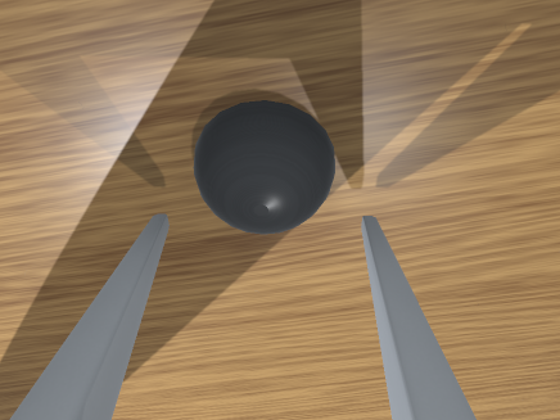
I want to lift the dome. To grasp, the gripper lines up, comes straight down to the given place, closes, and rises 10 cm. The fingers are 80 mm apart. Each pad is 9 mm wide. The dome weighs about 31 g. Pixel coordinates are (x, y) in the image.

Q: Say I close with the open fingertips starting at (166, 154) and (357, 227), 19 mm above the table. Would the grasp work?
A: No
